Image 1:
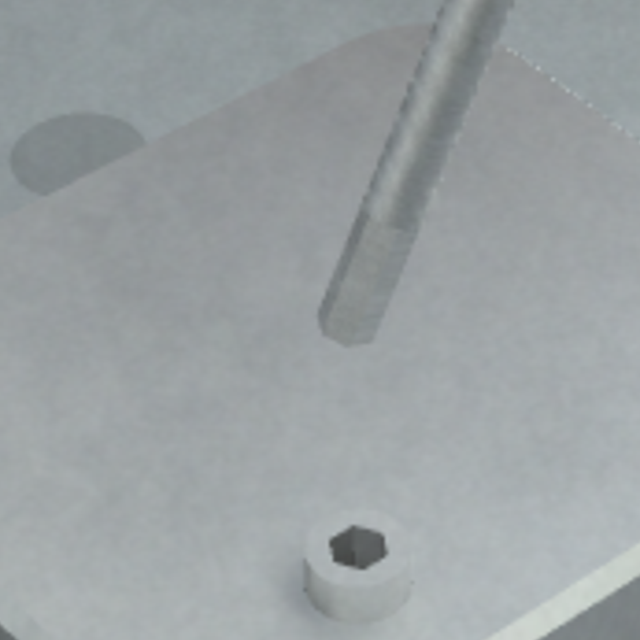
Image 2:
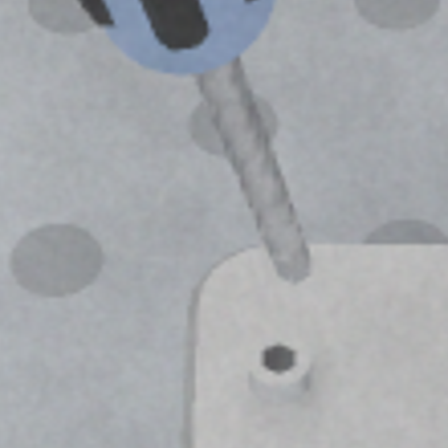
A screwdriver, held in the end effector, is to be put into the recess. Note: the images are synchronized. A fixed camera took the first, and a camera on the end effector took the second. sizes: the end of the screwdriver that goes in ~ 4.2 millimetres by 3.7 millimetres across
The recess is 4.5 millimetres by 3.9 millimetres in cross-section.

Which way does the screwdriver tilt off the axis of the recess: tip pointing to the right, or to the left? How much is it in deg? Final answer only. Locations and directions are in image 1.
21° left
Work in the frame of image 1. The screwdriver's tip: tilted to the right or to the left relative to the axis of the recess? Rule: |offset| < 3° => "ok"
Left
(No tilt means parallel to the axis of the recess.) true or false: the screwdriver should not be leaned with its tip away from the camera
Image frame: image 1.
false
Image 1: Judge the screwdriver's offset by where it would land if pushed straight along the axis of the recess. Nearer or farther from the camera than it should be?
farther
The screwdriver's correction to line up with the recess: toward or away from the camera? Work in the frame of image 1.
Toward
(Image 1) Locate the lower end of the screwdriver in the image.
(343, 331)
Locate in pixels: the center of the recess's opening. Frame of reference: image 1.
(358, 547)
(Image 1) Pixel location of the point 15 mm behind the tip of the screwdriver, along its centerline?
(418, 149)
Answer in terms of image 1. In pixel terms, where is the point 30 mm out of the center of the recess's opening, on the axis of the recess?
(348, 227)
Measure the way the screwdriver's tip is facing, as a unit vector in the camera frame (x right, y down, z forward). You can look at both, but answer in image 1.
[-0.34, 0.78, 0.52]
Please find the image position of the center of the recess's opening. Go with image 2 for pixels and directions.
(278, 358)
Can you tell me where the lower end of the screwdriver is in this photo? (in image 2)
(294, 266)
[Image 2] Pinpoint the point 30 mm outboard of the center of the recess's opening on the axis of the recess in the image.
(273, 194)
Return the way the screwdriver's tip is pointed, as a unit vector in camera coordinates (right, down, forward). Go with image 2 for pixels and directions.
[0.09, 0.18, 0.98]
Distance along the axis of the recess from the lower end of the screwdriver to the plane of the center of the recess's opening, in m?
0.019 m
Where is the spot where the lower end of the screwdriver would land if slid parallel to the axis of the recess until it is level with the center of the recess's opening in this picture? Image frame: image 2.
(296, 365)
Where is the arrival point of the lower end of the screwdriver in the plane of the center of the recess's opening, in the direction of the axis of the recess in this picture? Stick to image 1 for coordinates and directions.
(349, 525)
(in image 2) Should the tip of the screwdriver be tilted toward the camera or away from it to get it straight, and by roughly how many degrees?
Toward the camera, 22°
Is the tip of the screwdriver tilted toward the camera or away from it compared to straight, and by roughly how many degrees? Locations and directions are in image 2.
Away from the camera, 22°
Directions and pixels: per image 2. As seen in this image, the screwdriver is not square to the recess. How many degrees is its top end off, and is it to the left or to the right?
6 degrees, to the left
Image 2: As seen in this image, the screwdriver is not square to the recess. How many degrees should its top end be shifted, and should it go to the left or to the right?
6 degrees, to the right
